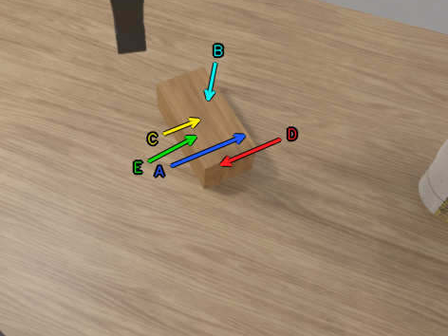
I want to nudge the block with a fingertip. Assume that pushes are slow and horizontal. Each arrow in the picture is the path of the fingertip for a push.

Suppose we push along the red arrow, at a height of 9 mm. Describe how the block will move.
It slides, and turns clockwise by about 30° (seen from above).
